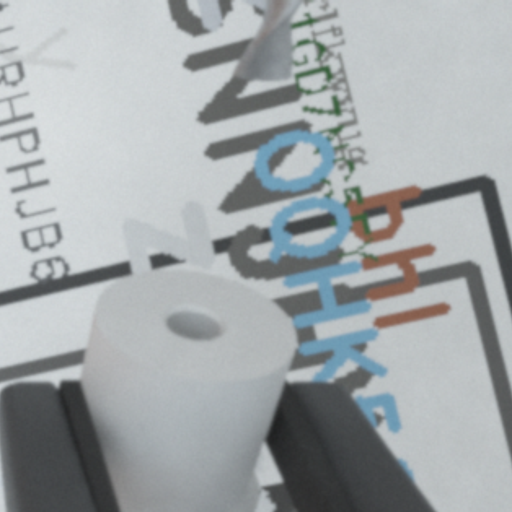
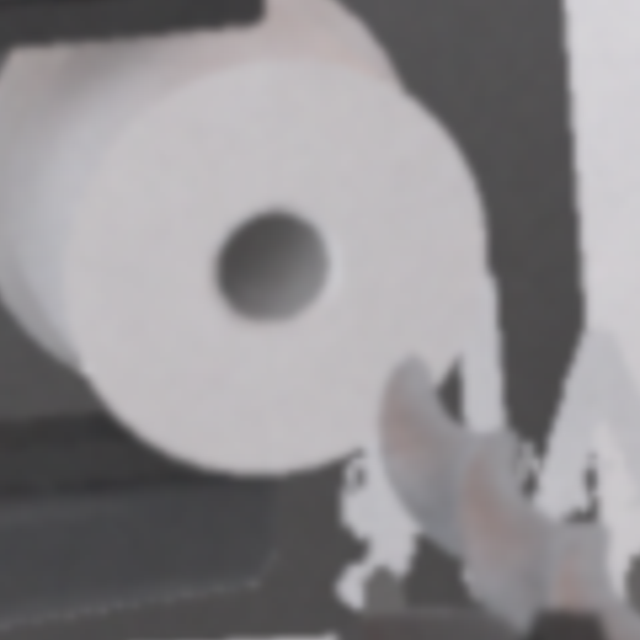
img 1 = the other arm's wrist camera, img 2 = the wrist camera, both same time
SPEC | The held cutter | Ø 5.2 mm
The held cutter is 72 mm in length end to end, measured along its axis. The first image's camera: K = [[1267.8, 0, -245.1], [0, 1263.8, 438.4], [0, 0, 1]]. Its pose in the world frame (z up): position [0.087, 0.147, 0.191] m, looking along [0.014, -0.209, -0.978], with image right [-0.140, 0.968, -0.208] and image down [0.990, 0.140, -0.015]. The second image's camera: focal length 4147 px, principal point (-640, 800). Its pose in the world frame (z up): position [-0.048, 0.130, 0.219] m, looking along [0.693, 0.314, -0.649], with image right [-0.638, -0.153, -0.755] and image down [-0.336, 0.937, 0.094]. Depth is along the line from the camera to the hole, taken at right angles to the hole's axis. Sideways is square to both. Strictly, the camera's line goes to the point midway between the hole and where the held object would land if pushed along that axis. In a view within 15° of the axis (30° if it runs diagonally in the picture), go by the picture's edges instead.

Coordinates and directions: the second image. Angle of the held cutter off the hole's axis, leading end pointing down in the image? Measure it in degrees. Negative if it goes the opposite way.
0
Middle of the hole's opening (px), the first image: (194, 322)
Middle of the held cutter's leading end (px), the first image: (261, 75)
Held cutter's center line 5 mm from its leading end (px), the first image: (276, 21)
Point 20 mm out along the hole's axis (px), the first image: (242, 146)
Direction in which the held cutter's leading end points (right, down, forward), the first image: [0.00, 0.76, 0.65]
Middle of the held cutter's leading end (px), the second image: (406, 414)
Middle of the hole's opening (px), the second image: (274, 269)
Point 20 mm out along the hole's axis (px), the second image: (368, 372)
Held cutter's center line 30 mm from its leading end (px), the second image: (607, 633)
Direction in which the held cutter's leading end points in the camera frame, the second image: [0.00, -0.34, 0.94]
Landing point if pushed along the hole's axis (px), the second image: (274, 269)
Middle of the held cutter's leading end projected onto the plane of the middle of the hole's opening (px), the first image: (194, 322)
